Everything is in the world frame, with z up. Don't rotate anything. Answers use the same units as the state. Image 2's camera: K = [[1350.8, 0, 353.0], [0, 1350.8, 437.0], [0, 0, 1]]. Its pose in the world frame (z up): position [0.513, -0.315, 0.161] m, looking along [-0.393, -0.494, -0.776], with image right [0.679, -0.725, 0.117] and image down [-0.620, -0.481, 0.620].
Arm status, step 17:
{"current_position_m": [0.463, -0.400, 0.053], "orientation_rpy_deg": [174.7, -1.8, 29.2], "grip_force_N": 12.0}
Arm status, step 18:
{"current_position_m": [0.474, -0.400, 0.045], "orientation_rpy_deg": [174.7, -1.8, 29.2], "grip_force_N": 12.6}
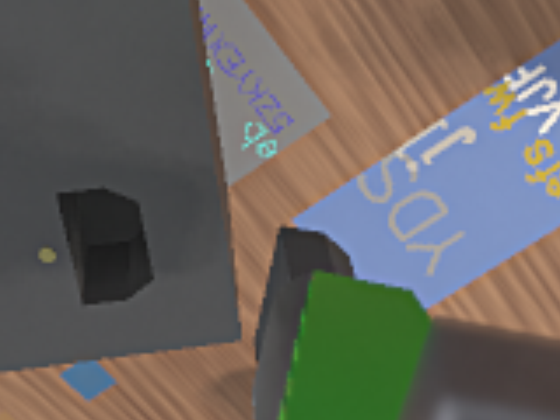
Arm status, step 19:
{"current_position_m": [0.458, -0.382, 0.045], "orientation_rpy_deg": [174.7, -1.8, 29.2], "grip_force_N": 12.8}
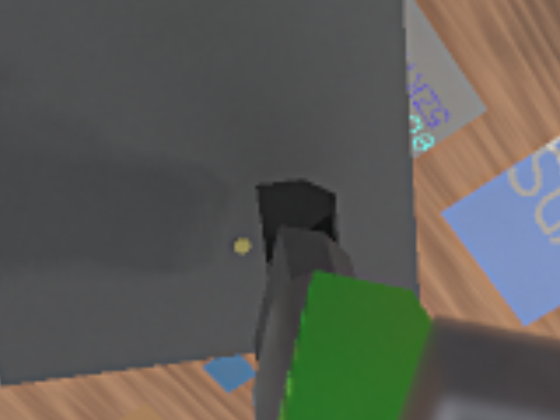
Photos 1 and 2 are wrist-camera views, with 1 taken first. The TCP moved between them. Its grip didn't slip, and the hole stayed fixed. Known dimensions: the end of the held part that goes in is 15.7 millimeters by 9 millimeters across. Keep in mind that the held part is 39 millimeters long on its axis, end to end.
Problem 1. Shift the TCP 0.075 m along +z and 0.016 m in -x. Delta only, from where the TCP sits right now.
[-0.016, 0.000, 0.075]
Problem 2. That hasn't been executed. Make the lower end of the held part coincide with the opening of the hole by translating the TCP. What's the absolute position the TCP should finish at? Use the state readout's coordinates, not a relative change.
[0.459, -0.383, 0.033]
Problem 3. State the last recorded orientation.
[174.7, -1.8, 29.2]
